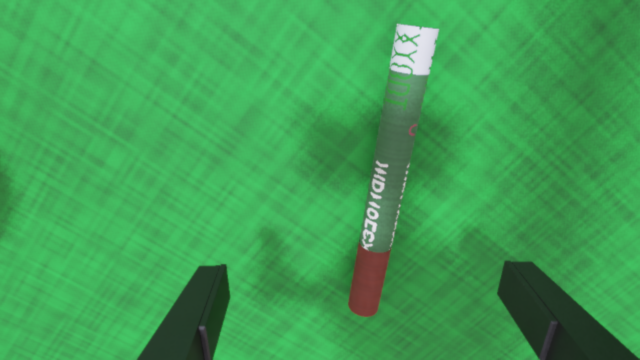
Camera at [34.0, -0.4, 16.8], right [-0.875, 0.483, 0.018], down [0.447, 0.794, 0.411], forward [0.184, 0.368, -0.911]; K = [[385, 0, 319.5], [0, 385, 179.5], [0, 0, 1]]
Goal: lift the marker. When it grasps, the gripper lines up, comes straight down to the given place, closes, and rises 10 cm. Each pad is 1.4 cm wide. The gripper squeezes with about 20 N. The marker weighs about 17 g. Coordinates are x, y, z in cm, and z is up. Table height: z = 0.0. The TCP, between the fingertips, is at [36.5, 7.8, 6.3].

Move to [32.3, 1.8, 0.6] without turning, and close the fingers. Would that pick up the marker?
Yes
